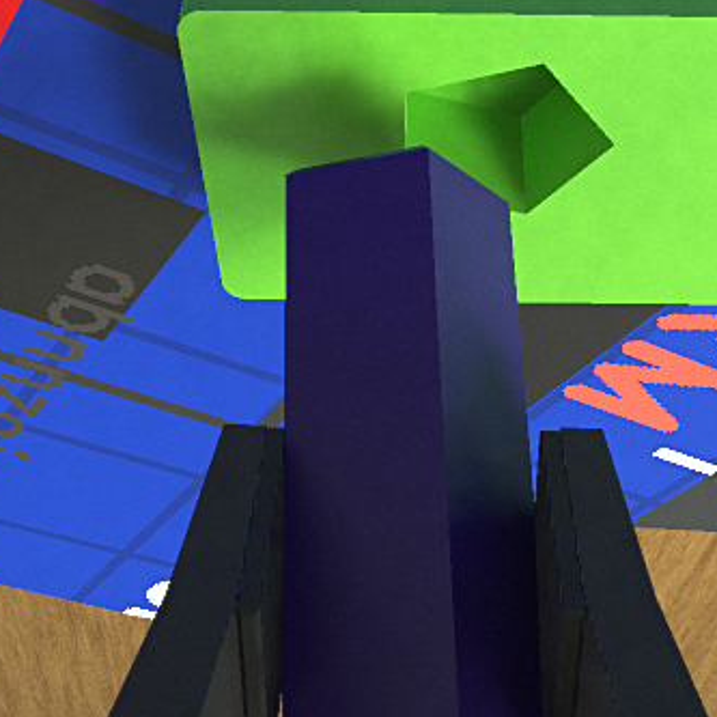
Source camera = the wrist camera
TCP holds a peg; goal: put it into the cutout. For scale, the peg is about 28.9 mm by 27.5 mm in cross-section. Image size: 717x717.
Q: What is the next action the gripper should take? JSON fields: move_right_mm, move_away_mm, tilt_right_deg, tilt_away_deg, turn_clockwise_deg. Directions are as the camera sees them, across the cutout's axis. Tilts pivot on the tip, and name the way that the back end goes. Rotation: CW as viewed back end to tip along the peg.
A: {"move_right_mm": 14.3, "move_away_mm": 2.1, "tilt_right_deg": -3, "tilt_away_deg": -12, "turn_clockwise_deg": 0}
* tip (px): (388, 198)
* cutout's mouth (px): (498, 143)
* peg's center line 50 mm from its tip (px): (403, 604)
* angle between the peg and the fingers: 34 degrees
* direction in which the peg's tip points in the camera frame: [-0.05, -0.88, 0.46]
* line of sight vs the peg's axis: 62 degrees
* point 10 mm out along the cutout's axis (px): (501, 200)
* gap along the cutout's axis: 11.2 mm
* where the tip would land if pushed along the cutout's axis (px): (390, 133)
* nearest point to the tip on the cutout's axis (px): (501, 208)
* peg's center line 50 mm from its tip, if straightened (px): (377, 573)
